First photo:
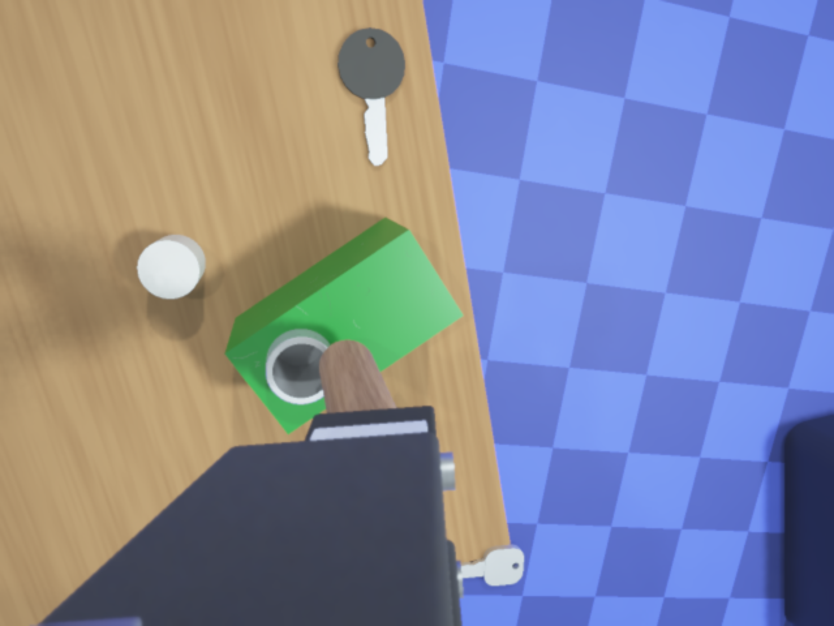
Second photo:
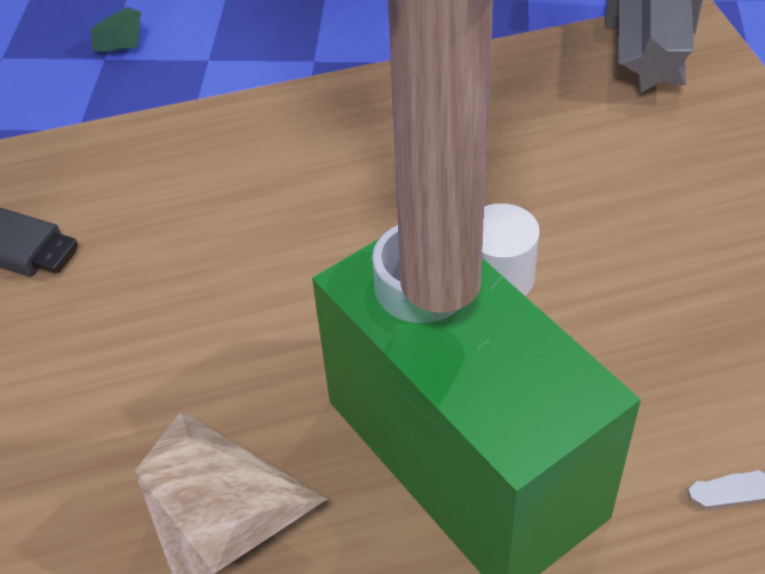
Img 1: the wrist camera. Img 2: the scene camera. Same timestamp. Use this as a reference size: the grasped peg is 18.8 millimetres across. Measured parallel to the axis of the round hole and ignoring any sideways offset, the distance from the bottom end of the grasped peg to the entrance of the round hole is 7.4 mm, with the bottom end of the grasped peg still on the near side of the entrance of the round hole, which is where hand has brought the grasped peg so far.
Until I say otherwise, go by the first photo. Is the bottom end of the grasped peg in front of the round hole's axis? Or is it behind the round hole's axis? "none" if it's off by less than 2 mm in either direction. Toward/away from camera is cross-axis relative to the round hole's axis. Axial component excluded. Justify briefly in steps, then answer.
The first photo: leading end at (346, 366), round hole at (301, 371)
The second photo: leading end at (440, 281), round hole at (421, 254)
Let g be the gap along the axis, d the offset away from the first photo's camera, and s the offset to the right in the first photo
s ≈ 15.4 mm
In the first photo it looks 0.0 mm out along the axis: 0.3 g + 0.95 d - 0.1 s = 0.0
In the second photo it looks -6.2 mm out along the axis: 0.66 g - 0.18 d - 0.73 s = -6.2
Solving: g = 7.4 mm, d = -0.7 mm
Answer: none
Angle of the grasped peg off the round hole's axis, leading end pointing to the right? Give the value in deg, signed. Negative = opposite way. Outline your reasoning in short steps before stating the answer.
Leading end at (346, 366)
30 mm back along its center line: (356, 396)
If it were straight, that would be at (356, 396)
The difference has a component of 0.0 px to the right
At about 3.39 px/mm, that's 0.0 / 3.39 = 0.0 mm
Its rear end leans asin(0.0 / 30) = 0° that way
Answer: 0
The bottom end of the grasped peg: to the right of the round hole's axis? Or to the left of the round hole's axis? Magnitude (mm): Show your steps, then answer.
Leading end at (346, 366), round hole at (301, 371)
Gap along the axis ≈ 7.4 mm
Pushed straight in, it lands at (344, 360)
Its miss has a component of 44.6 px to the right
Scale that way ≈ 2.9 px/mm
Offset = 44.6 / 2.9 = 15.4 mm
Answer: 15.4 mm right
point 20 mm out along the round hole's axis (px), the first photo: (303, 390)
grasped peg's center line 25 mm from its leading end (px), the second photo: (440, 206)
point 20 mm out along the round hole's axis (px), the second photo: (420, 198)
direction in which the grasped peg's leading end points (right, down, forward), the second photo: [0.04, 0.65, 0.76]
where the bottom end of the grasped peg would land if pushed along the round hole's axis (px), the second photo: (440, 300)
